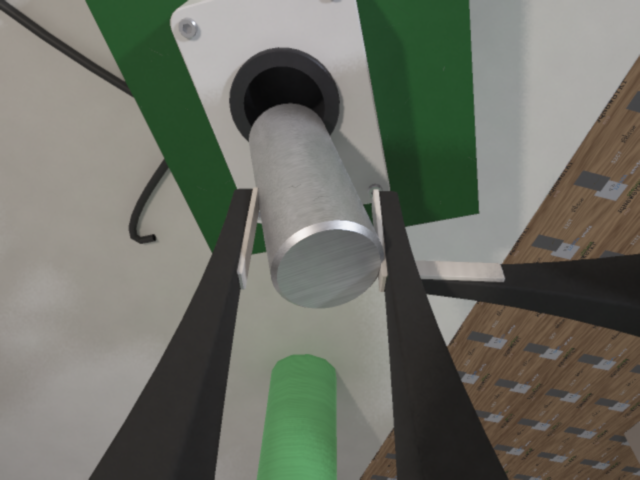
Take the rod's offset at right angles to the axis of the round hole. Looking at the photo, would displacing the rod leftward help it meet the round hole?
Yes

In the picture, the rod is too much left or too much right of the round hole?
Too much right

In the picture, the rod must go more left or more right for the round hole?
More left

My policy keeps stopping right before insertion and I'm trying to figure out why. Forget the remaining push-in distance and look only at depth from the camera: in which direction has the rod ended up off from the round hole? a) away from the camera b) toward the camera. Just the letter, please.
a

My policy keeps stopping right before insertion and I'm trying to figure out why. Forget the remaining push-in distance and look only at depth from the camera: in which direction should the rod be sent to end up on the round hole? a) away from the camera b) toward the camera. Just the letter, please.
b

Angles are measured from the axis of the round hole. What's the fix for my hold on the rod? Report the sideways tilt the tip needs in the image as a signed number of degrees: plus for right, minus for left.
13°
